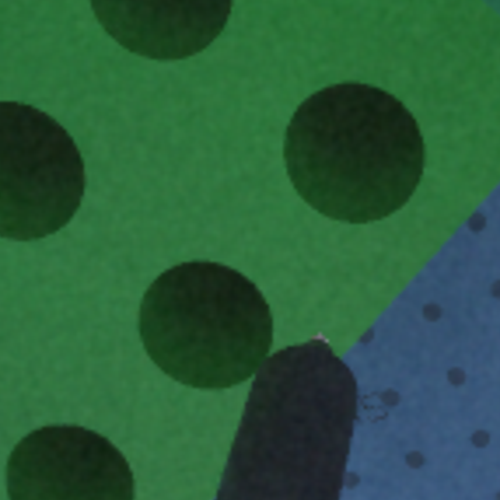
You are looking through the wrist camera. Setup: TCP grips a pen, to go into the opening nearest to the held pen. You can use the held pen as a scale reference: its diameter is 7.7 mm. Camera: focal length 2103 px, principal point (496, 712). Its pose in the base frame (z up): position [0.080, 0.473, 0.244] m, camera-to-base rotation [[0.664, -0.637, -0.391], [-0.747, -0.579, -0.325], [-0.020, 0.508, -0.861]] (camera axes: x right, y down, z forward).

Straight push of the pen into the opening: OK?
Yes. It's lined up and straight, so guide it straight in.
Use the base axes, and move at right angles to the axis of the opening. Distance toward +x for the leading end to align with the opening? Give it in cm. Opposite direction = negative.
0.1
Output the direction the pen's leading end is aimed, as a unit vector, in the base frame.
[0.00, 0.00, -1.00]
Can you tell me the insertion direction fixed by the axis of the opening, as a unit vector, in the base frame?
[0.00, 0.00, -1.00]
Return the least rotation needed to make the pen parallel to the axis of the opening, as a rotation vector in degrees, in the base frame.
[0, 0, 0]
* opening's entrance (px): (354, 154)
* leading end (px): (320, 339)
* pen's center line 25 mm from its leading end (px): (284, 474)
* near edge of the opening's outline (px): (372, 85)
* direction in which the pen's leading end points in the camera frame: [0.02, -0.51, 0.86]
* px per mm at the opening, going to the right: 10.8
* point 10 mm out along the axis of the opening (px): (345, 185)
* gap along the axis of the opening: 4.4 cm
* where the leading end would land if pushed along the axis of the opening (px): (363, 172)
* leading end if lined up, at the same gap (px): (308, 317)
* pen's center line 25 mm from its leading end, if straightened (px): (285, 474)
